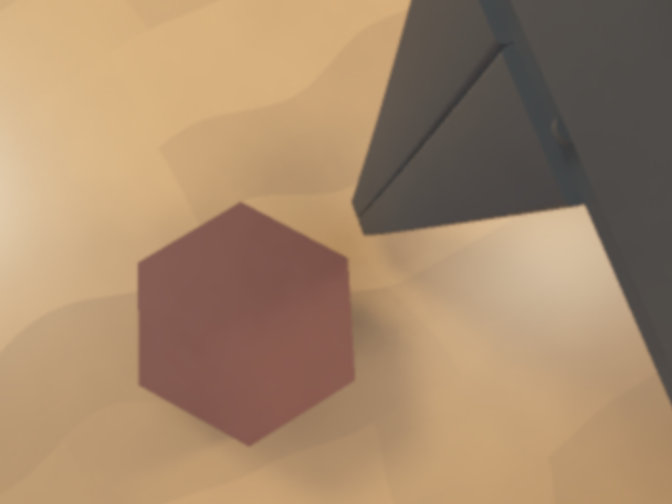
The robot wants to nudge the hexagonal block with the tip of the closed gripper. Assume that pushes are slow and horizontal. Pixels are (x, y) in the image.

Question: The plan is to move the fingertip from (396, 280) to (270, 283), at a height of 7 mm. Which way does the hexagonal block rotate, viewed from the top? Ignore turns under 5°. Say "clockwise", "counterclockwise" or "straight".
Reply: counterclockwise
